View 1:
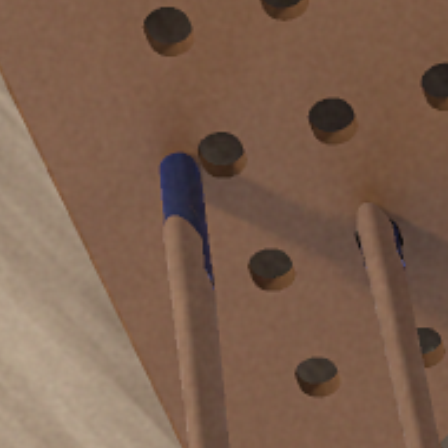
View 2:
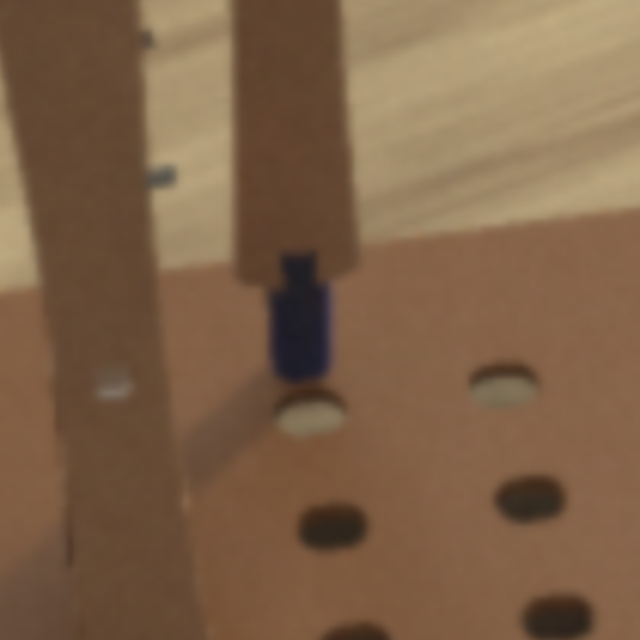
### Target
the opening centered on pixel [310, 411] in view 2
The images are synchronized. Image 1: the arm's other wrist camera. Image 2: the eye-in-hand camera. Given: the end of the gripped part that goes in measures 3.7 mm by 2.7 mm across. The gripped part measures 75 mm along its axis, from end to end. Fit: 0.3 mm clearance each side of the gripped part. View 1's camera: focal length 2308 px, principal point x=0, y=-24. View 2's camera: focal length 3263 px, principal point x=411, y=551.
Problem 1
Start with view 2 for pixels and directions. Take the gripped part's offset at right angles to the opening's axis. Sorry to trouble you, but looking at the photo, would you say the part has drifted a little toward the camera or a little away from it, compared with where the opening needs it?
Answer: away
